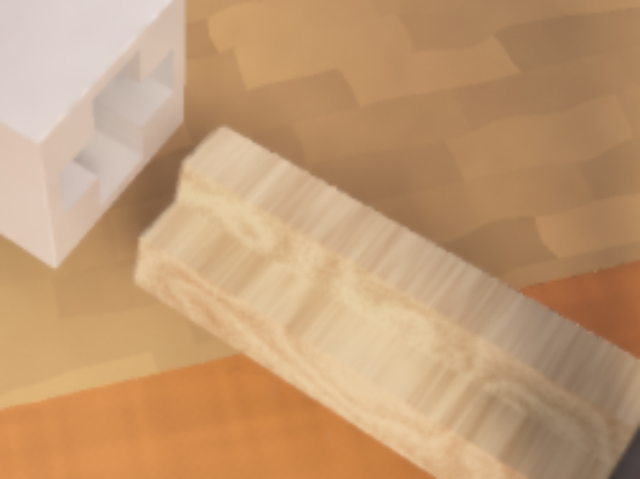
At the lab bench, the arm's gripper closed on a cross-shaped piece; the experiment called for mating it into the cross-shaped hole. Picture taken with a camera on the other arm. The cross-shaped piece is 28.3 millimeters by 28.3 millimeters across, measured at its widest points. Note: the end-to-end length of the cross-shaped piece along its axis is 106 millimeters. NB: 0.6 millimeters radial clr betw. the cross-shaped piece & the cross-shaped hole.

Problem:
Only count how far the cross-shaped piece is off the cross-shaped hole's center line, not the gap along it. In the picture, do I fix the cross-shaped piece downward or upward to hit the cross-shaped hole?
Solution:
Fix it upward in the picture.
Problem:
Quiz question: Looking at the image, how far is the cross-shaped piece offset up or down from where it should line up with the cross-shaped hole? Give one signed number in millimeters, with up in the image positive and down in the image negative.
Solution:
-4.6 mm
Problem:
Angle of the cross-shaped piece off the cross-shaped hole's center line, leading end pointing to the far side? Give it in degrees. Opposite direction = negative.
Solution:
0
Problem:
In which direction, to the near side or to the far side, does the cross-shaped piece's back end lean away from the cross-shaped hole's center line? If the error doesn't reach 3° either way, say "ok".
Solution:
ok
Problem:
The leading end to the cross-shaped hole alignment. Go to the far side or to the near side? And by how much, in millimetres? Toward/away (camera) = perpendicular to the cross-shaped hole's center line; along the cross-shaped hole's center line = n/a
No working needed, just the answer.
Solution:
near side, 4.8 mm
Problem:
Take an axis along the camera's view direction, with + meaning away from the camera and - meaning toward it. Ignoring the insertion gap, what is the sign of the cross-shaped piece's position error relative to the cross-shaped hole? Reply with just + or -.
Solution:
+
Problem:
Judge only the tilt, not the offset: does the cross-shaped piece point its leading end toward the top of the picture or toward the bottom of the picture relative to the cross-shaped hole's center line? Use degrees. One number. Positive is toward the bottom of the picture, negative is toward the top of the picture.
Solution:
0
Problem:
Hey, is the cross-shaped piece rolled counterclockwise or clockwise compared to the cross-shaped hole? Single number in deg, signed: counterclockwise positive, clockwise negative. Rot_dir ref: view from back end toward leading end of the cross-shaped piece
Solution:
-13
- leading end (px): (185, 204)
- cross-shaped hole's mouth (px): (119, 130)
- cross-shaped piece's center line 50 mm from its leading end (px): (478, 381)
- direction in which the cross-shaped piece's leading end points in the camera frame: [-0.79, -0.47, 0.40]
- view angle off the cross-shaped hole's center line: 69°
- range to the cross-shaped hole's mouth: 20.9 cm
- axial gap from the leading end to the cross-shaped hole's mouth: 13.9 mm
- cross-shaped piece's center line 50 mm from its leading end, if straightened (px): (478, 381)
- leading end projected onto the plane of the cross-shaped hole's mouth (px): (113, 161)
